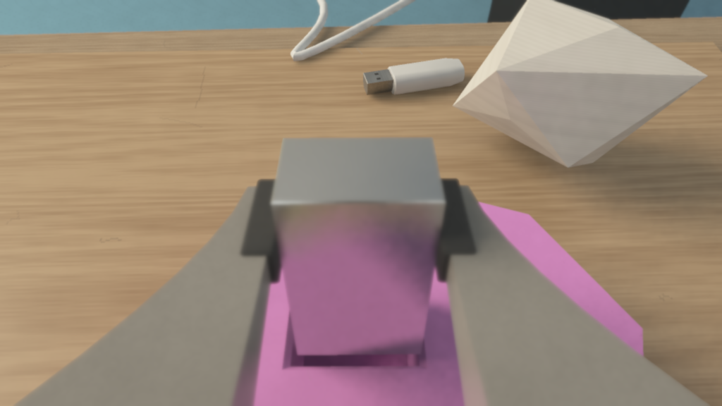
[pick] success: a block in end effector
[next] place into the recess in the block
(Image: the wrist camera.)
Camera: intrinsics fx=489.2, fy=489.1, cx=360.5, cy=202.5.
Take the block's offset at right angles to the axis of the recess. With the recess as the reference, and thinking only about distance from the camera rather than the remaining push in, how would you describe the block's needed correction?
Further from the camera
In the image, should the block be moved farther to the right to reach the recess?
No
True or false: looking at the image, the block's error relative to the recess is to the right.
True
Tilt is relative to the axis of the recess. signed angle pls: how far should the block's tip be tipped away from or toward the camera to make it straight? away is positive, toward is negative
-1.8°
